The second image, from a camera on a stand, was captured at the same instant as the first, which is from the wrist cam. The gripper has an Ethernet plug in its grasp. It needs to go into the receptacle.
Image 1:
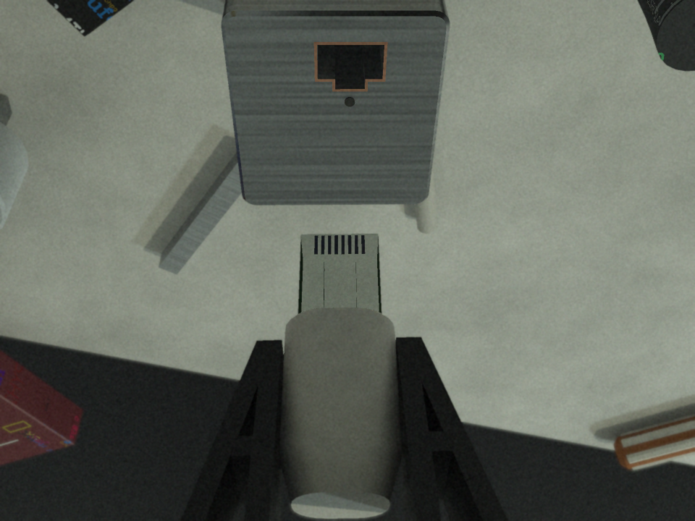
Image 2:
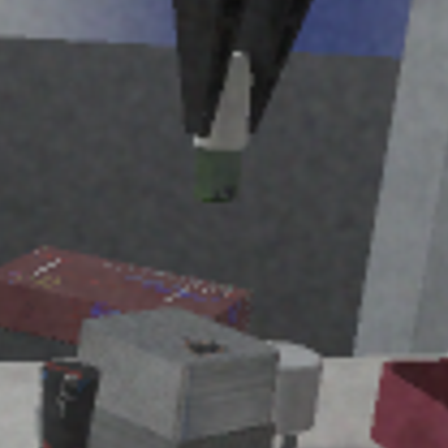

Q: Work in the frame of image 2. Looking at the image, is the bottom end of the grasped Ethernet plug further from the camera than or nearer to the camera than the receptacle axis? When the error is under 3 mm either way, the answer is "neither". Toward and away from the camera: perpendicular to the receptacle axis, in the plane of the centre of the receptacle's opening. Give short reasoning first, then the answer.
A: Image 2: tip at (216, 200), receptacle at (206, 349)
Image 1: tip at (339, 246), receptacle at (350, 62)
Let g be the gap along the axis, d the offset away from image 2's camera, and s the offset to the right in image 2
s ≈ -3.0 mm
In image 2 it looks 41.4 mm out along the axis: 0.96 g + 0.28 d = 41.4
In image 1 it looks -3.0 mm across the axis (right is positive): -0.77 d - 0.63 s = -3.0
Solving: g = 41.3 mm, d = 6.4 mm
=> further

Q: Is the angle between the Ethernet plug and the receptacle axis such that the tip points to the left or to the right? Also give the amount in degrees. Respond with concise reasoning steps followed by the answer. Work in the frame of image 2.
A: Tip at (216, 200)
20 mm back along its center line: (221, 127)
If it were straight, that would be at (225, 128)
The difference has a component of 4.6 px to the left
At about 3.57 px/mm, that's 4.6 / 3.57 = 1.3 mm
Its back end leans asin(1.3 / 20) = 4° that way, so its tip points to the right
=> right, 4°

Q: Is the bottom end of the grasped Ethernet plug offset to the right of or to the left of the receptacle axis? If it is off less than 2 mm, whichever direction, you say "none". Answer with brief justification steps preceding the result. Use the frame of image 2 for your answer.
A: Tip at (216, 200), receptacle at (206, 349)
Gap along the axis ≈ 41.3 mm
Pushed straight in, it lands at (197, 341)
Its miss has a component of 10.1 px to the left
Scale that way ≈ 3.43 px/mm
Offset = 10.1 / 3.43 = 2.9 mm
=> left

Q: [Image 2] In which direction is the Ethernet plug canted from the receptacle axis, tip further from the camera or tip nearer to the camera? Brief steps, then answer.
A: If it were straight, the Ethernet plug would be seen about 77° from end-on
It's seen about 82° from end-on
Its back end leans 82 - 77 = 5° further from the camera, so its tip points nearer to the camera
=> nearer
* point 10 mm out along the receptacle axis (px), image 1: (351, 93)
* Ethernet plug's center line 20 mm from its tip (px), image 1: (340, 360)
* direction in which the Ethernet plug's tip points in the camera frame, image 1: [-0.01, -0.80, 0.60]
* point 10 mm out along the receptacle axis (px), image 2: (211, 315)
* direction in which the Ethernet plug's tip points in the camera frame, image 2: [-0.06, 0.92, 0.39]
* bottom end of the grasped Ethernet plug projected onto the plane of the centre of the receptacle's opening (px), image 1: (336, 91)
